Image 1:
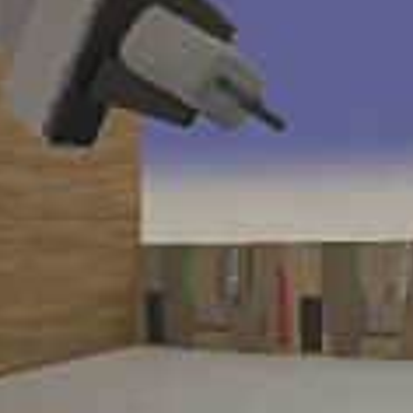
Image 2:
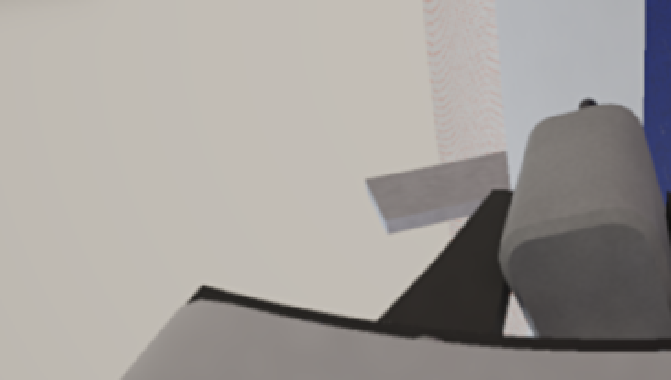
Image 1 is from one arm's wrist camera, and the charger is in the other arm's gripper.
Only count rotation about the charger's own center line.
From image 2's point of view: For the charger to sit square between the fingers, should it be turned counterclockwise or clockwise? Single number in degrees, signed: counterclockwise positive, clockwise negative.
-16
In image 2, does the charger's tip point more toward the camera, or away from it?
Away
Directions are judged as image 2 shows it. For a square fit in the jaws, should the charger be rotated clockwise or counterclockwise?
Clockwise
